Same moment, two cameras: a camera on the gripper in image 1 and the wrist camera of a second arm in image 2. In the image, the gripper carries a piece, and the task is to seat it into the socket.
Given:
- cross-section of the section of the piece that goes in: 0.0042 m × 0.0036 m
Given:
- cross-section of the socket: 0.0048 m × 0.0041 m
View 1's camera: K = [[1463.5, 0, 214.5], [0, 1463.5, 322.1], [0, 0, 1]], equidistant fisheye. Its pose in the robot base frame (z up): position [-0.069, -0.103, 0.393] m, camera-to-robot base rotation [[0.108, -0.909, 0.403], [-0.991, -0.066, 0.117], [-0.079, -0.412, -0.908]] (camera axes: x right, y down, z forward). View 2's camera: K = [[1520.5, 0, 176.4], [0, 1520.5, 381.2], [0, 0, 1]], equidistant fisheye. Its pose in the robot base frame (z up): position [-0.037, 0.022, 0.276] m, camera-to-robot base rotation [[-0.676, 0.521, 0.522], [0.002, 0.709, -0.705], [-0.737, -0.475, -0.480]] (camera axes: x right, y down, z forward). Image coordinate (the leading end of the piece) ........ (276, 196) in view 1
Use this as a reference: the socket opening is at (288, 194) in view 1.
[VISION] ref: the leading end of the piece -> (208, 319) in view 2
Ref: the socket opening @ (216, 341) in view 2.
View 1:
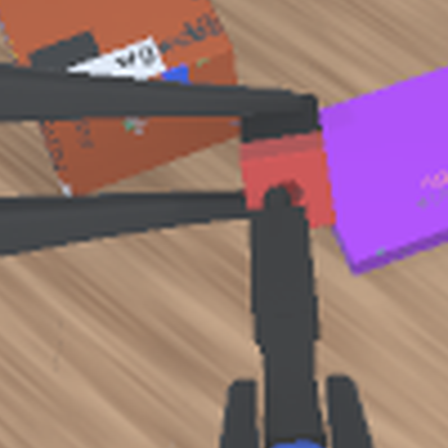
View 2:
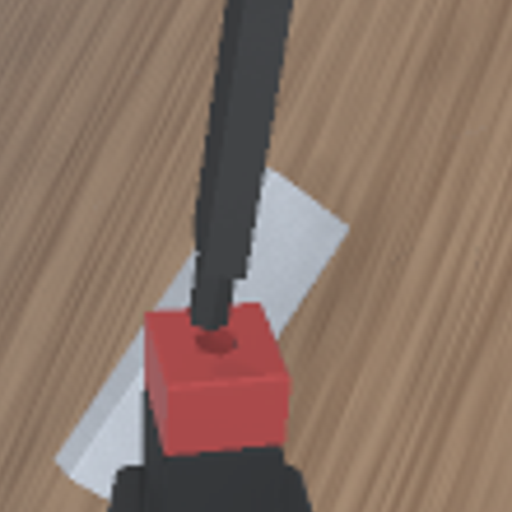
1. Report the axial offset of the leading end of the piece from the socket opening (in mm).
4.1 mm
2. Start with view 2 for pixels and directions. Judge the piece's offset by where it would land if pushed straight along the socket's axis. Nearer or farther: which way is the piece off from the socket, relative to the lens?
Nearer
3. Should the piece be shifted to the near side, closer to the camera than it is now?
No
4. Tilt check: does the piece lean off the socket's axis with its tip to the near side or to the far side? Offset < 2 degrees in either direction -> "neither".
neither
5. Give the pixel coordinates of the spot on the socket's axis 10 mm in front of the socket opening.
(221, 258)
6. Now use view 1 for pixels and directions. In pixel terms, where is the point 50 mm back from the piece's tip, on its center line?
(290, 380)
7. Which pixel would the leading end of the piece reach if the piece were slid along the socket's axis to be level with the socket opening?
(276, 187)
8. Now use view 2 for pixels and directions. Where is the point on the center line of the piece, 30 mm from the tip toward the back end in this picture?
(252, 39)
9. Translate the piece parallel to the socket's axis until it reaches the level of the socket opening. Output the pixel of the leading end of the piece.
(206, 353)
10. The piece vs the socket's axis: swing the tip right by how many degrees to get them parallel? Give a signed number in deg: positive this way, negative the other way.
5.0
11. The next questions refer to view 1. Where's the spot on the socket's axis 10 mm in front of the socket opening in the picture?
(290, 218)
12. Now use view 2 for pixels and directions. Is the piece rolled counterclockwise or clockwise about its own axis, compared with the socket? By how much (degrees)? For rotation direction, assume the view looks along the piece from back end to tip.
Hard to tell from this view: somewhere between 35.0 degrees clockwise and 2.0 degrees counterclockwise. I'd look again from closer, or from another side.
